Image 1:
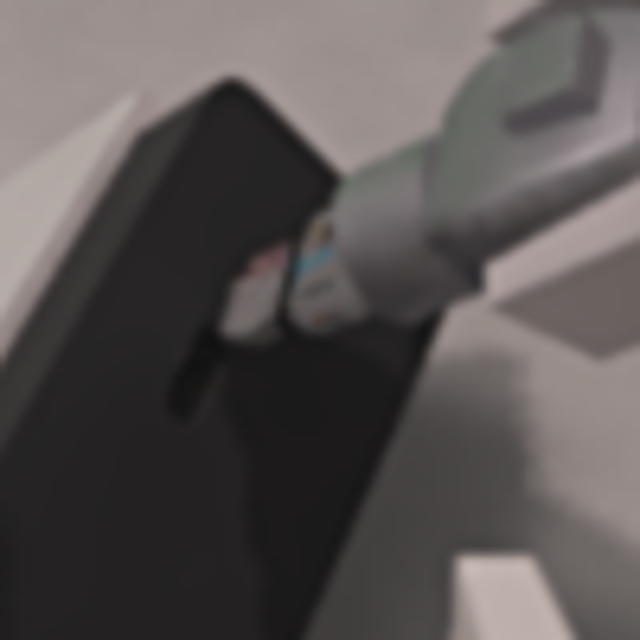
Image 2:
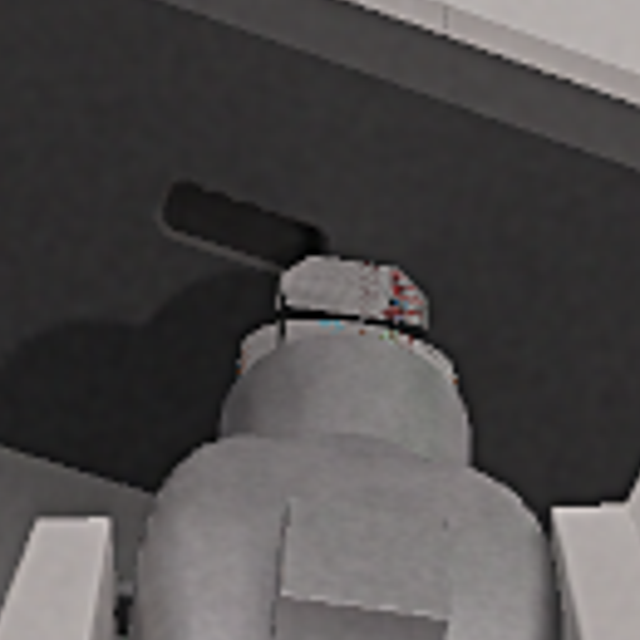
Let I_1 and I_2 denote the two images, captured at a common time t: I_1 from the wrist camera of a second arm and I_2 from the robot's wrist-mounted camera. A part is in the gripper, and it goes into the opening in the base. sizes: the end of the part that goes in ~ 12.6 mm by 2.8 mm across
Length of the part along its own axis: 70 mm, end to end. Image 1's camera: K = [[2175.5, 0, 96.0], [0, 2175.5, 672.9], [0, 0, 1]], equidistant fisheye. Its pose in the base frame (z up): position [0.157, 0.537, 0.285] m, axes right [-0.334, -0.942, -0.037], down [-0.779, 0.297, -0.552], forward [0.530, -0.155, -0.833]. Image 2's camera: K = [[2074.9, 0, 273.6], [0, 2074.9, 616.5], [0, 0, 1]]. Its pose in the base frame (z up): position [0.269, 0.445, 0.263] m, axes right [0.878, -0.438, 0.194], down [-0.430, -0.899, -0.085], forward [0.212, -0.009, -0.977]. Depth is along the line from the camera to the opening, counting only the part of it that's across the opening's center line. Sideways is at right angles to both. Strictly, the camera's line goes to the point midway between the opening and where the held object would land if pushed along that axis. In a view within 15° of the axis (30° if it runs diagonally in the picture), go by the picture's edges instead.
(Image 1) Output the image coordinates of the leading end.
x=234, y=311
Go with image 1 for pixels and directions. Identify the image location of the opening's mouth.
x=199, y=372
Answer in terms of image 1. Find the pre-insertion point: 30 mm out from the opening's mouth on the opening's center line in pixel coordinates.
x=367, y=288
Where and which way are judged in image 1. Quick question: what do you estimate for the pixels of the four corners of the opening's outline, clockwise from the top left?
x=207, y=319, x=234, y=343, x=191, y=427, x=164, y=402
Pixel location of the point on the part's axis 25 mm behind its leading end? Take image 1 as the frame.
x=379, y=248
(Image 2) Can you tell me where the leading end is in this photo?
x=352, y=271
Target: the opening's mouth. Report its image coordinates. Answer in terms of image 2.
x=243, y=231
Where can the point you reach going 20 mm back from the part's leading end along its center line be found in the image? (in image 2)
x=346, y=391
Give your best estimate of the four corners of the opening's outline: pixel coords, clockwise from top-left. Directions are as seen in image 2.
x=173, y=181, x=329, y=234, x=311, y=279, x=157, y=227
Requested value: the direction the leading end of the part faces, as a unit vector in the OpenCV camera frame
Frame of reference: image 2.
[0.05, -0.61, 0.79]
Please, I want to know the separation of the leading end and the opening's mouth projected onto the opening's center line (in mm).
1
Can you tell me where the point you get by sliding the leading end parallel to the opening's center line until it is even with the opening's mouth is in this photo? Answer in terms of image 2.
x=352, y=265
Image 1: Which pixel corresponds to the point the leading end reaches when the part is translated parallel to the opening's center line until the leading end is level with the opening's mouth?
x=228, y=314
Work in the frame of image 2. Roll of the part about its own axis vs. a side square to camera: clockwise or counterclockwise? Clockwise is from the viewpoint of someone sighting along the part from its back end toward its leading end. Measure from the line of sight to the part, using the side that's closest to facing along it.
clockwise
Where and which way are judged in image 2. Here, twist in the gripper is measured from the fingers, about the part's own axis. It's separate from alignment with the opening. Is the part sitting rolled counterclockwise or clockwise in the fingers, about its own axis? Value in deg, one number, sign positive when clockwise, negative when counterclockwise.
10
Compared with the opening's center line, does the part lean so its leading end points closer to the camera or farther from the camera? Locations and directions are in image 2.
closer
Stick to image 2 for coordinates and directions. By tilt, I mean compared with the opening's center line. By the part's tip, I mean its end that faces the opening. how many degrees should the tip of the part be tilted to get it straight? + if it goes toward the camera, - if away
-3°
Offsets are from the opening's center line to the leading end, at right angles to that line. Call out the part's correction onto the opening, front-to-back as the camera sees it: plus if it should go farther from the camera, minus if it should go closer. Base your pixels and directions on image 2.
-3 mm
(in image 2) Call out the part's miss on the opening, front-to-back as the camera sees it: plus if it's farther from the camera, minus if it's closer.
+3 mm
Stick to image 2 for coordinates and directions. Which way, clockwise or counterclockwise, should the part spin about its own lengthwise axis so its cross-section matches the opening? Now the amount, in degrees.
11° clockwise
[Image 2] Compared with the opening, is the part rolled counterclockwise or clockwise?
counterclockwise
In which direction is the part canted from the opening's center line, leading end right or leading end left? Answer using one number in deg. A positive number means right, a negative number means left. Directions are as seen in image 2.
1
